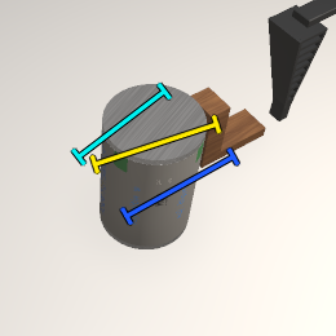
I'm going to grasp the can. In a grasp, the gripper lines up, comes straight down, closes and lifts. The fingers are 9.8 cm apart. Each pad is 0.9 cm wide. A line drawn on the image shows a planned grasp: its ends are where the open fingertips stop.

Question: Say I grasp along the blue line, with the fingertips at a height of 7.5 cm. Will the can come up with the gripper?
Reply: No
